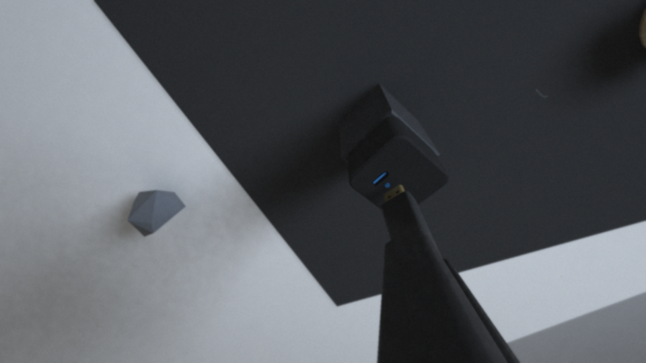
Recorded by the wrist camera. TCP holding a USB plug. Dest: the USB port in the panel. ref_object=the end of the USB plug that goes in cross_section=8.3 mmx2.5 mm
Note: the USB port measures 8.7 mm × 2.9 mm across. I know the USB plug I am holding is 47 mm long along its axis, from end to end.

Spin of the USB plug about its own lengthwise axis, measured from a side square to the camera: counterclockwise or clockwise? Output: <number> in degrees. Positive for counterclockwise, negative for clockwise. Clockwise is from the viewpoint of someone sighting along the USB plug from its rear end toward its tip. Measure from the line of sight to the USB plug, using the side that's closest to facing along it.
16

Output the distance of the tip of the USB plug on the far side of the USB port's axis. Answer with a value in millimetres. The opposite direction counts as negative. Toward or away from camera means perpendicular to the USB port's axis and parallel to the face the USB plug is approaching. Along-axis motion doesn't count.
4.6

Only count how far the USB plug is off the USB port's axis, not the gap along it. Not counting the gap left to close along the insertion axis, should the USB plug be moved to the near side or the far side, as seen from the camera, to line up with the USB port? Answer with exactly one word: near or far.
near

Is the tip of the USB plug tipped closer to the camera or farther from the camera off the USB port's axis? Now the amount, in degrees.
closer, 5°
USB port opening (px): (379, 179)
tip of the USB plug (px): (393, 190)
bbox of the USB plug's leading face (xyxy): [383, 184, 402, 197]
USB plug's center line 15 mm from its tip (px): (403, 218)
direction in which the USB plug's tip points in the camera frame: [-0.06, -0.60, 0.80]

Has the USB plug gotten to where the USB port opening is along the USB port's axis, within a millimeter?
no
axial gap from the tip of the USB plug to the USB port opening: 3.5 mm
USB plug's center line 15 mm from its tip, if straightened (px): (400, 216)
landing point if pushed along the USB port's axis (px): (391, 185)
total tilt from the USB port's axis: 5°
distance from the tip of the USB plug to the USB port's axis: 5.9 mm
